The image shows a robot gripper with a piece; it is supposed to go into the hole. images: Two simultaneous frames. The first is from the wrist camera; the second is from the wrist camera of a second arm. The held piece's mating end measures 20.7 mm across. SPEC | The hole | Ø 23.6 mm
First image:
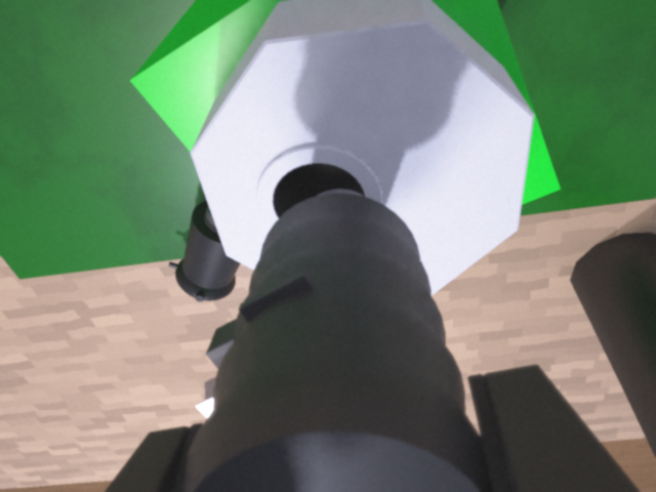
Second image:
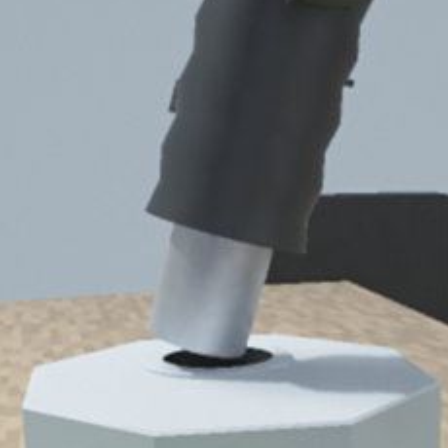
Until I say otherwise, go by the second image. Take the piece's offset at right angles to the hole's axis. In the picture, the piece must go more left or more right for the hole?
More right
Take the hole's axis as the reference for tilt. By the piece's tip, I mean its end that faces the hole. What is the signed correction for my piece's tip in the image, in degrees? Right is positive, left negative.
16°
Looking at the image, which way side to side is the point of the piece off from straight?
Left
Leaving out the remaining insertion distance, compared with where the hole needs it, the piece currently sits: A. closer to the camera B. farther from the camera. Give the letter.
A
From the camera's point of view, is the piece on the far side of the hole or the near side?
The near side
